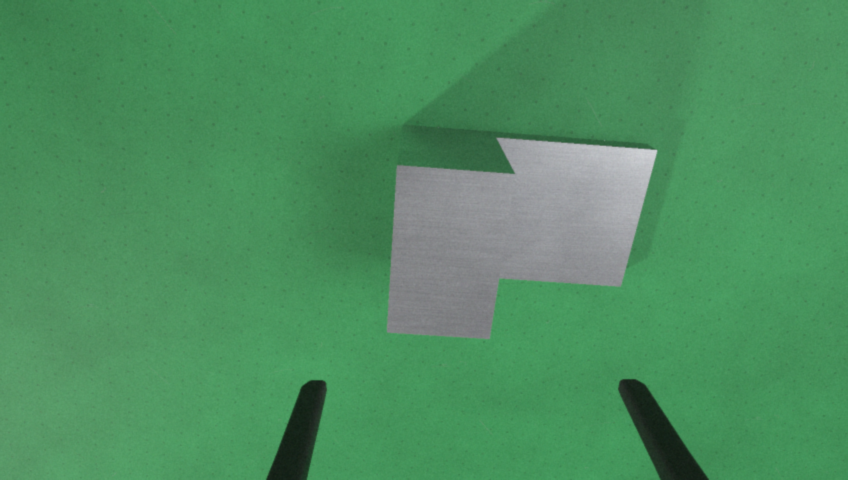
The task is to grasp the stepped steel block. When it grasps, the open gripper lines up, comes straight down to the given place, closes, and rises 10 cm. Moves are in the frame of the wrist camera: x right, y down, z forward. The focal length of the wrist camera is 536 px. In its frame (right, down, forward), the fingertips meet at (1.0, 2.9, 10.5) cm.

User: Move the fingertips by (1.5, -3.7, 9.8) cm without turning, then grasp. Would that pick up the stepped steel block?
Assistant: No.
